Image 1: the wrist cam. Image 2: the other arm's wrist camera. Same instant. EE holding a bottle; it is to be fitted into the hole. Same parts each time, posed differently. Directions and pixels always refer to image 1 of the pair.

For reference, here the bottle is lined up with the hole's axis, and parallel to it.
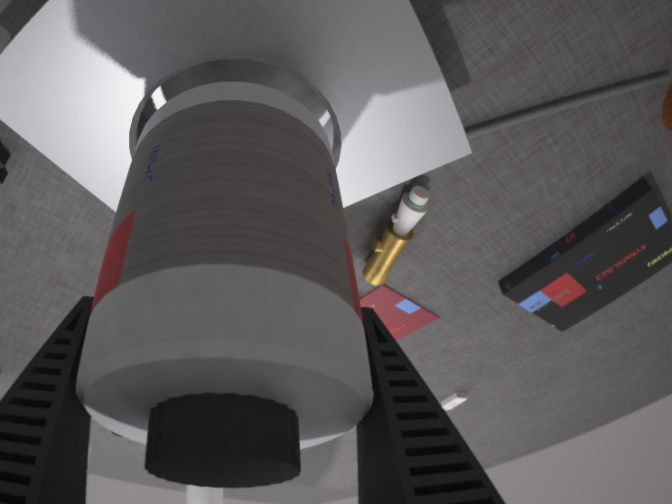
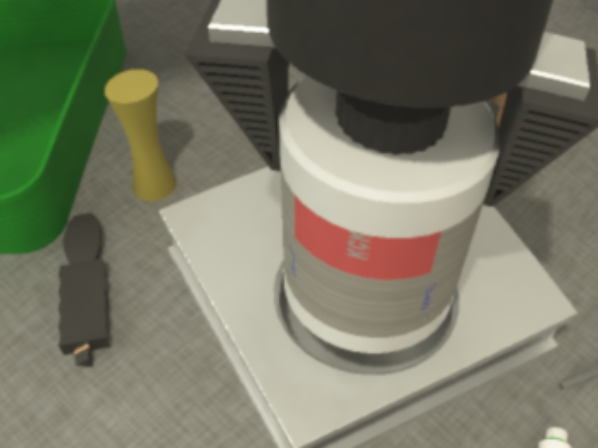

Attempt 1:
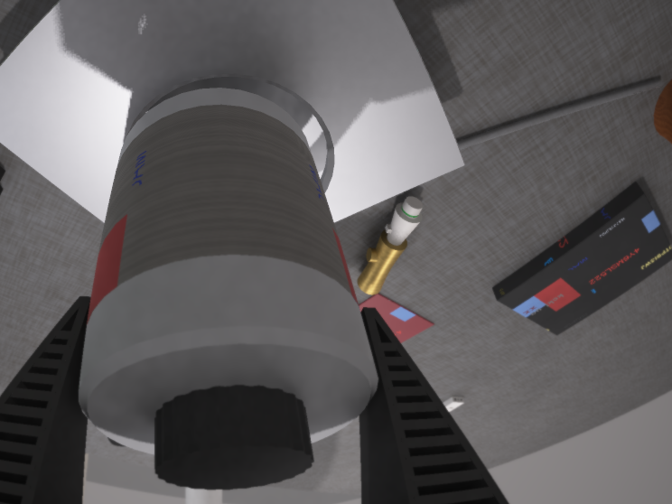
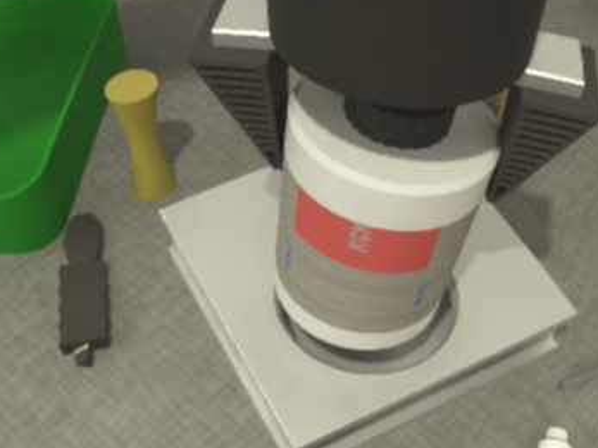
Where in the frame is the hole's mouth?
(228, 168)
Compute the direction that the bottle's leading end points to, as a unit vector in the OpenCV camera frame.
[-0.10, -0.78, 0.61]

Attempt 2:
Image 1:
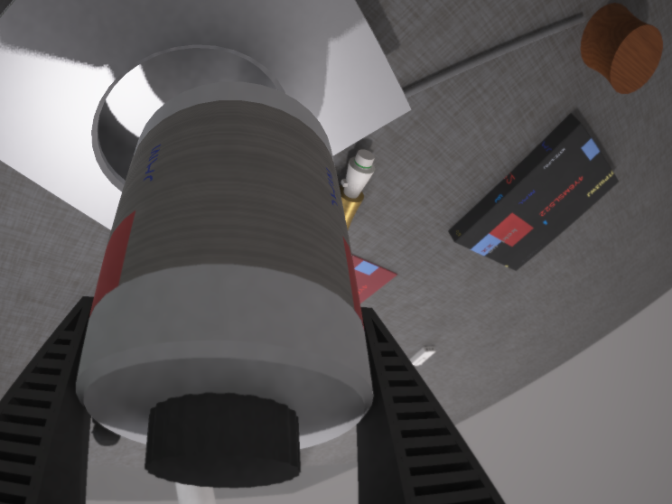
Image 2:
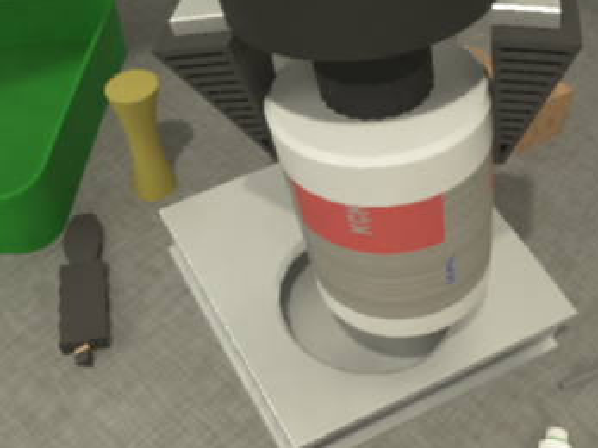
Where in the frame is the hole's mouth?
(193, 137)
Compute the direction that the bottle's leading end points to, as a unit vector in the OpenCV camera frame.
[-0.01, -0.82, 0.58]

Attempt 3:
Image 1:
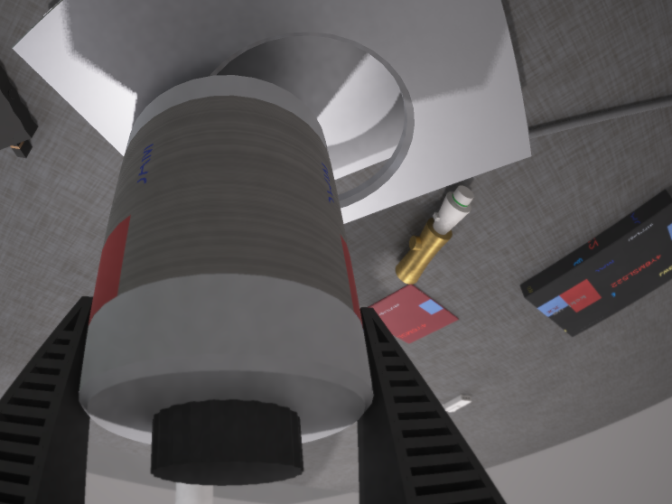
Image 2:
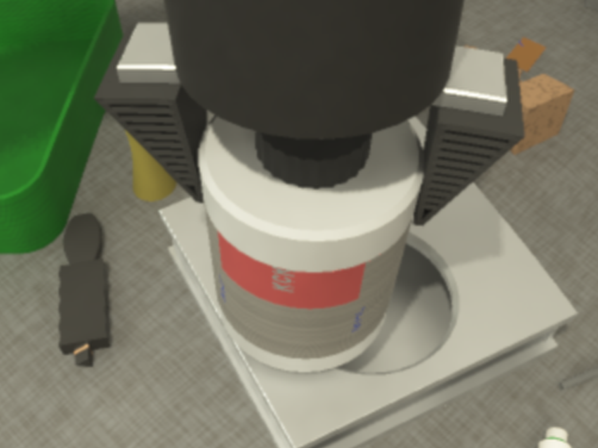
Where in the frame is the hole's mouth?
(304, 136)
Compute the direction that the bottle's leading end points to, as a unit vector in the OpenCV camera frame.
[-0.04, -0.85, 0.53]

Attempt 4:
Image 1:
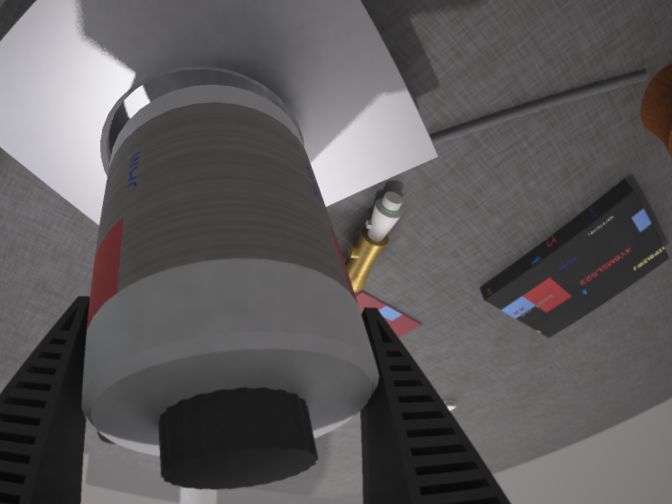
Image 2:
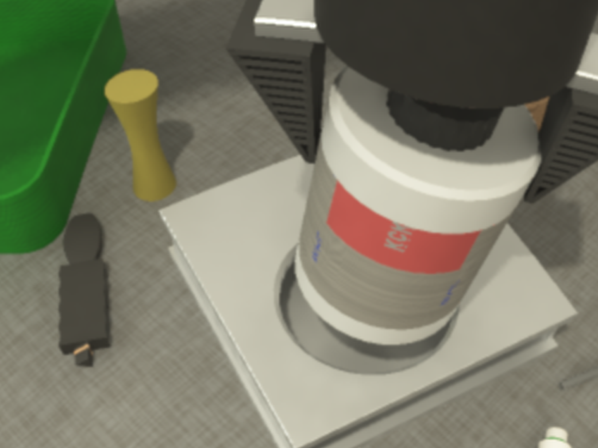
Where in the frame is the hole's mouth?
(201, 160)
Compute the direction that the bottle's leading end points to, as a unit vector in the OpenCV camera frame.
[-0.14, -0.80, 0.59]

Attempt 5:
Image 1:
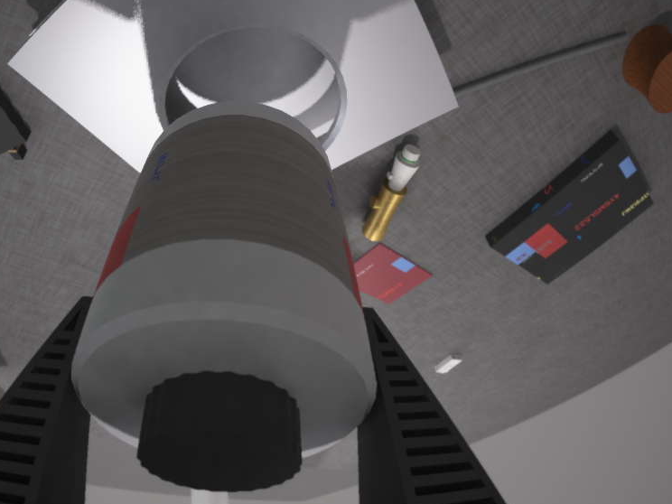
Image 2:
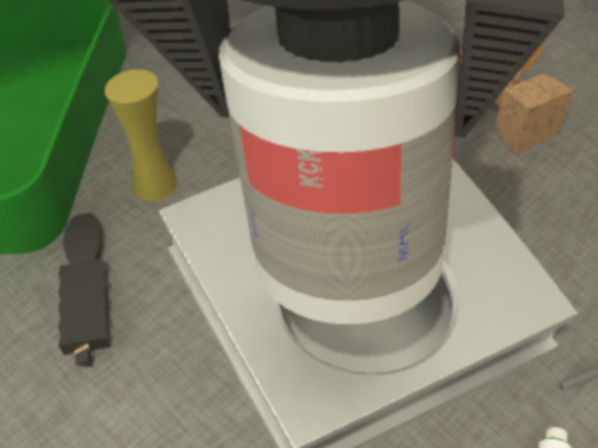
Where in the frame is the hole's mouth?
(254, 111)
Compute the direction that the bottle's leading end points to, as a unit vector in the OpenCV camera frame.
[0.00, -0.72, 0.70]
